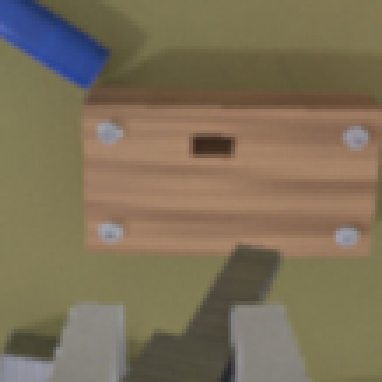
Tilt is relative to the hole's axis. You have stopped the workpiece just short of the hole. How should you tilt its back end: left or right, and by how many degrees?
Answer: Right, 19°

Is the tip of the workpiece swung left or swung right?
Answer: It's swung right.

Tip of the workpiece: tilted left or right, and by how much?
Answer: Right by 19°

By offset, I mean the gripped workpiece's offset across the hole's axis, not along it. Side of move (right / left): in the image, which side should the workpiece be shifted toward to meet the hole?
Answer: Left

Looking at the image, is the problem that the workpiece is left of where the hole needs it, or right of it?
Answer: It's right of it.

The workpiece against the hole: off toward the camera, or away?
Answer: away

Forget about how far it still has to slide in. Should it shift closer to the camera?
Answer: Yes

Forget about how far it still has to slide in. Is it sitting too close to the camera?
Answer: No
